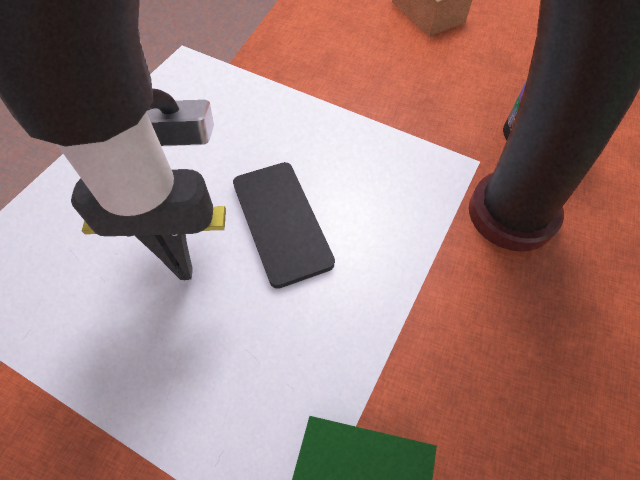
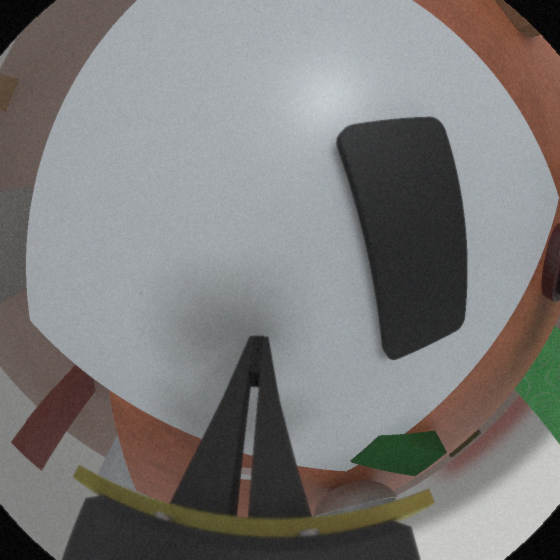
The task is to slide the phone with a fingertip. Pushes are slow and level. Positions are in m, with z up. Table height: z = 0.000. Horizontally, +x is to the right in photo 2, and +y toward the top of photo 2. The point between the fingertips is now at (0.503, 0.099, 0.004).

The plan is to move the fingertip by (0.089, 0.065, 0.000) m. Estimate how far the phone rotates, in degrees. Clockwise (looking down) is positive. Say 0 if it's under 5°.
20

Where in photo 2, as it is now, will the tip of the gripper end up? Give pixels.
(422, 232)

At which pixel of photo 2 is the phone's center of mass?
(422, 245)

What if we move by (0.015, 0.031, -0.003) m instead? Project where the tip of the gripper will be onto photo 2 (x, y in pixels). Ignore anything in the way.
(285, 290)
